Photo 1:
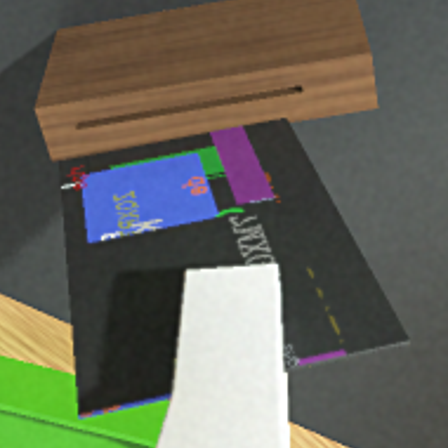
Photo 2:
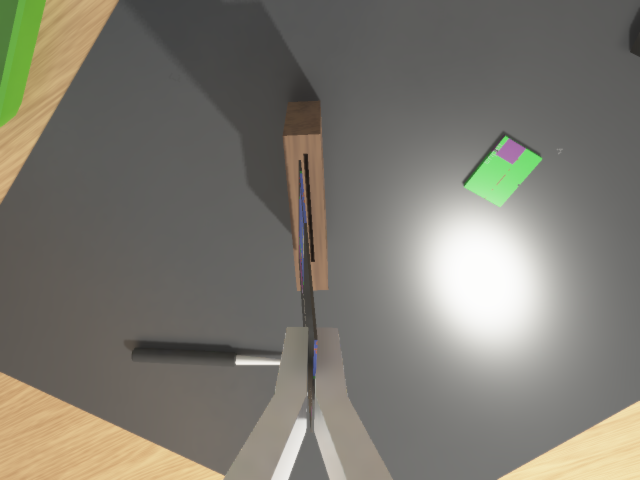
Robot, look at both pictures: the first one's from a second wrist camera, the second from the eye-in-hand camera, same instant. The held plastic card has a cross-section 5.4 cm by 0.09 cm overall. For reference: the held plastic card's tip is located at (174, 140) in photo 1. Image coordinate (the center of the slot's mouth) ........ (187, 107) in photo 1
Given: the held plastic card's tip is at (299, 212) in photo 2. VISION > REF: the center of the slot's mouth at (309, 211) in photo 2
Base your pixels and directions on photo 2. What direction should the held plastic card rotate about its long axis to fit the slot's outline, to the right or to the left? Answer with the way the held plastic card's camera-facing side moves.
Left
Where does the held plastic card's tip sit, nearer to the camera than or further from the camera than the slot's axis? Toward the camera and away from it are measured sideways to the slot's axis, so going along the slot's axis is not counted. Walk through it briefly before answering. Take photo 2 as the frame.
Photo 2: tip at (299, 212), slot at (309, 211)
Photo 1: tip at (174, 140), slot at (187, 107)
Let g be the gap along the axis, d the offset away from photo 2's camera, and s the offset to the right in photo 2
s ≈ -4.3 mm
In photo 2 it looks 0.5 mm out along the axis: 0.5 g + 0.87 d + 0.02 s = 0.5
In photo 1 it looks 7.7 mm out along the axis: 0.51 g - 0.11 d - 0.85 s = 7.7
Solving: g = 7.2 mm, d = -3.5 mm
=> Nearer
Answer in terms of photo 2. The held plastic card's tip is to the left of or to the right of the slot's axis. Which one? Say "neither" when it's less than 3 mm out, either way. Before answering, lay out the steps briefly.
Tip at (299, 212), slot at (309, 211)
Gap along the axis ≈ 7.1 mm
Pushed straight in, it lands at (300, 204)
Its miss has a component of 9.7 px to the left
Scale that way ≈ 2.27 px/mm
Offset = 9.7 / 2.27 = 4.3 mm
=> Left
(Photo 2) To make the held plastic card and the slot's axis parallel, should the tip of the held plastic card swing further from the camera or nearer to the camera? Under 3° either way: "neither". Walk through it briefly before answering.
Tip at (299, 212)
50 mm back along its center line: (306, 302)
If it were straight, that would be at (294, 284)
The difference has a component of 19.5 px further from the camera
At about 2.21 px/mm, that's 19.5 / 2.21 = 8.8 mm
Its rear end leans asin(8.8 / 50) = 10° that way, so its tip points nearer to the camera
=> Further
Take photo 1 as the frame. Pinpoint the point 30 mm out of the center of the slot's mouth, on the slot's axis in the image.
(185, 180)
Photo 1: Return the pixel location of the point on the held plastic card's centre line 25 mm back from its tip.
(190, 192)
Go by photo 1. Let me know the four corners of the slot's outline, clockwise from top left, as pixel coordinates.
(76, 122), (299, 85), (301, 92), (78, 129)
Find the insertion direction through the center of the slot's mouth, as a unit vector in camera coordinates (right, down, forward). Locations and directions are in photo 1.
[-0.03, -0.52, 0.85]
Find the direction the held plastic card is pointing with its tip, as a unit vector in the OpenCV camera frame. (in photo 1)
[-0.20, -0.42, 0.88]
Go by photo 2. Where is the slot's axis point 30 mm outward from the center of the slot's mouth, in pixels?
(308, 249)
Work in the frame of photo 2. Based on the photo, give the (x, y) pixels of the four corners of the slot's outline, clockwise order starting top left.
(303, 154), (307, 154), (314, 261), (310, 261)
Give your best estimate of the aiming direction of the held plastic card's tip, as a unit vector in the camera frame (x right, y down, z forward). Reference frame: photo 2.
[-0.08, -0.70, 0.71]
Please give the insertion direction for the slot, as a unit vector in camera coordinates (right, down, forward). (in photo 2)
[0.00, -0.56, 0.83]
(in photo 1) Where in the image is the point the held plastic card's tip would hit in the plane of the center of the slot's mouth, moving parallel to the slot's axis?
(175, 124)
